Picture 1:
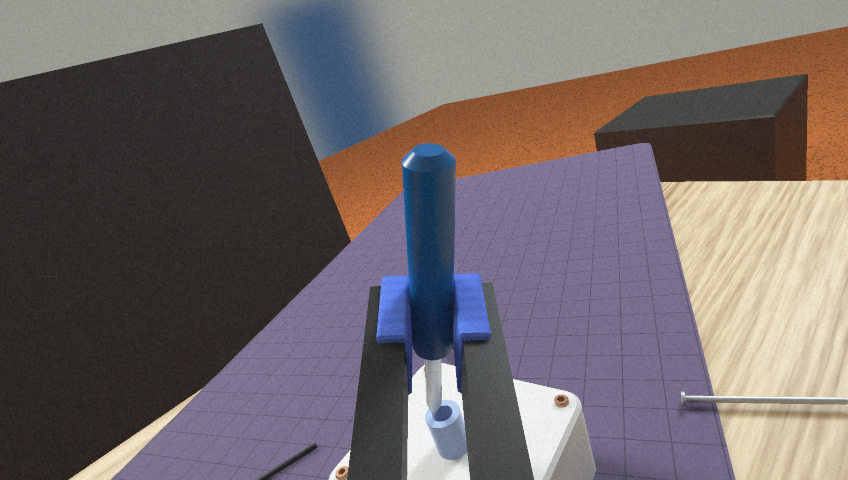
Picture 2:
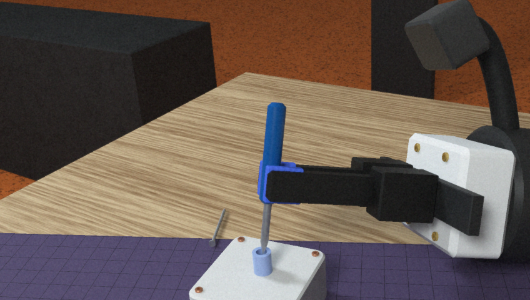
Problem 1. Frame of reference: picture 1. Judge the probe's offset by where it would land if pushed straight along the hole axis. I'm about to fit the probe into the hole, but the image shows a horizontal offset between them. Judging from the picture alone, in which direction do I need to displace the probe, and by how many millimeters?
Right, 2.3 mm.
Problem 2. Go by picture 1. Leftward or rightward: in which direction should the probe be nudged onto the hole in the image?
Rightward
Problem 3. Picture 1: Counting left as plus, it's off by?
2.3 mm
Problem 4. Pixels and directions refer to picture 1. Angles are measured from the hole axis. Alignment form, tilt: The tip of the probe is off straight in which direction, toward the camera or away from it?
The tip is off straight by 16° away from the camera.
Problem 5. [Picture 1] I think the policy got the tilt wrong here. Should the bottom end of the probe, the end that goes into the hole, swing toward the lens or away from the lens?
toward
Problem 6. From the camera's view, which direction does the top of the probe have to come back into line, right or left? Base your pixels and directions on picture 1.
Left
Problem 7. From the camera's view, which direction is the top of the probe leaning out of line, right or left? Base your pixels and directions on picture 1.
Right
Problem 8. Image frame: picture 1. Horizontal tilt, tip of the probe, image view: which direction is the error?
Left
